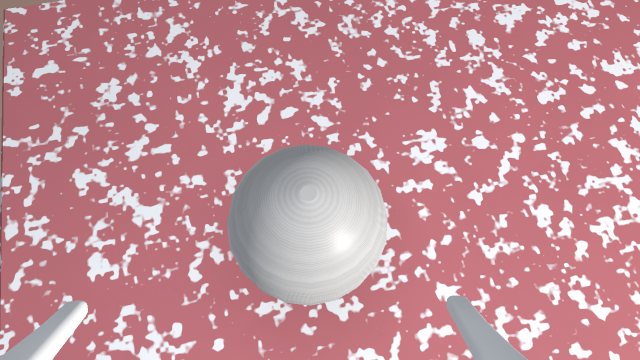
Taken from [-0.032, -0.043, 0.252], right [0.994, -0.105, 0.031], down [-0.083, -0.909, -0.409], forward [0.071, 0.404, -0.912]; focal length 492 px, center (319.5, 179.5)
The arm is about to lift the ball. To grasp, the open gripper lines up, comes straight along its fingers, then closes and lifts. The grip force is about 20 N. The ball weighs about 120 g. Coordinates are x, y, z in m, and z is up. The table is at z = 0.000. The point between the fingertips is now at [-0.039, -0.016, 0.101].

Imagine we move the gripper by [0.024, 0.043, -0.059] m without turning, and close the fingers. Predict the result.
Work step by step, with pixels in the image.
Open fingertips: [204, 227] and [443, 225]
Their height above the table: 0.043 m
Way in: clear.
The fingers overlap it by 0.029 m from their tips.
Width at the pads: 0.070 m
Once gripped, the pads press on it about 15° from head-on.
Weight: about 120 g
Center of mass: [307, 223]
The pads can hold that.
Answer: It's held firmly, and lifts cleanly.
